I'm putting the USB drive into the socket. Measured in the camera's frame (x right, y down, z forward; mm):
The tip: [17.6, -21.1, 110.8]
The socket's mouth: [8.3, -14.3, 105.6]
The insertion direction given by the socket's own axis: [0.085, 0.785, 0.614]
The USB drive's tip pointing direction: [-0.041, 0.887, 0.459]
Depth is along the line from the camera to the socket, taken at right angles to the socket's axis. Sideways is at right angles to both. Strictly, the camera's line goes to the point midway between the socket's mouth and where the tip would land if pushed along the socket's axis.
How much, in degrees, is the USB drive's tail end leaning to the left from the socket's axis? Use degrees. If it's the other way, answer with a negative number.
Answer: -6
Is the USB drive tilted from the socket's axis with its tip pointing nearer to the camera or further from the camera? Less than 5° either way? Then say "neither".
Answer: Nearer
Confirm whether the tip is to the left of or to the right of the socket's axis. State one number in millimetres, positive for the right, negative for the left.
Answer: 8.7
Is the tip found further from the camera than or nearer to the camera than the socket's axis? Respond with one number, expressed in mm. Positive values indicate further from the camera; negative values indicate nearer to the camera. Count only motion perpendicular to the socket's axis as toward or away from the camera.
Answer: 9.1
